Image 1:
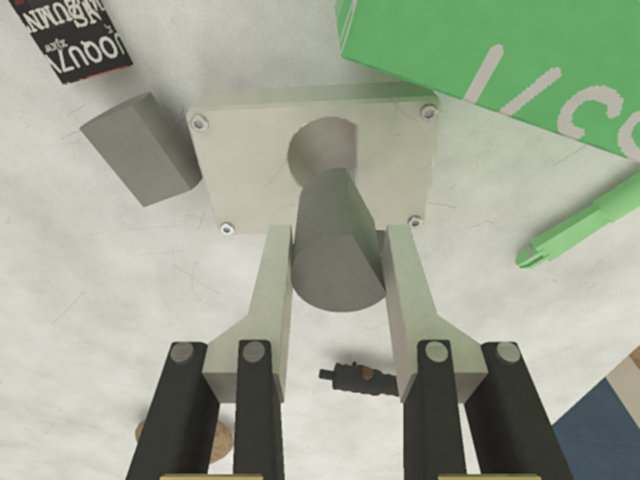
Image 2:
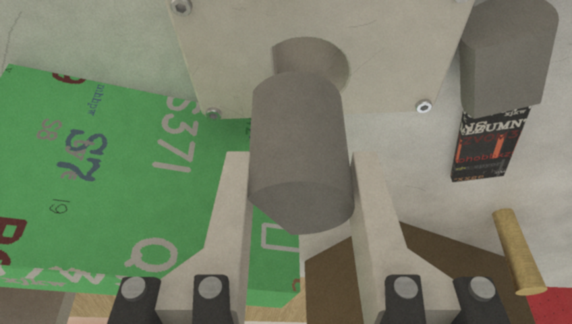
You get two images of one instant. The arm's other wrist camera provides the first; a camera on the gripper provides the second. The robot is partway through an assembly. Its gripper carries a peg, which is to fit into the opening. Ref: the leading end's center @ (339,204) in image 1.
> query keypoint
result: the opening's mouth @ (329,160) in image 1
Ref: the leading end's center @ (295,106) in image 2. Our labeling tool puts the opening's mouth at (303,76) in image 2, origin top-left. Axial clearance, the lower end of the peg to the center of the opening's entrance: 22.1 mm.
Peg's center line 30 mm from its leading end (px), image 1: (342,258)
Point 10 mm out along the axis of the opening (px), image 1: (329,171)
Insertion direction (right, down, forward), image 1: [0.01, -0.61, 0.80]
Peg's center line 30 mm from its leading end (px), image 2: (297,184)
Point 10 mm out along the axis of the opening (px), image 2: (304,95)
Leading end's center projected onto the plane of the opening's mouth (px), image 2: (293,61)
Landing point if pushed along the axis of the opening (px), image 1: (338,176)

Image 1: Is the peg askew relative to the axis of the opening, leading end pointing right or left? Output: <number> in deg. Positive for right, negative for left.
0

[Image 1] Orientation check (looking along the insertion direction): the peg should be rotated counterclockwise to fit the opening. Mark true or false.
False

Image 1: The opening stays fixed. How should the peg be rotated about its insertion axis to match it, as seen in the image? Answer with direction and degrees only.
clockwise 25 degrees

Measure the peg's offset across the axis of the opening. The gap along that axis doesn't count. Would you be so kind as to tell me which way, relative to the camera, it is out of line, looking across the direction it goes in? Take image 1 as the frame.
Away from the camera

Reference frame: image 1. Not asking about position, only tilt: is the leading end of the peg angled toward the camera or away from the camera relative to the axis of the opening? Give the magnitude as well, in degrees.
0°

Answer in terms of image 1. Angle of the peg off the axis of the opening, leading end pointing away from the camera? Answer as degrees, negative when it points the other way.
0
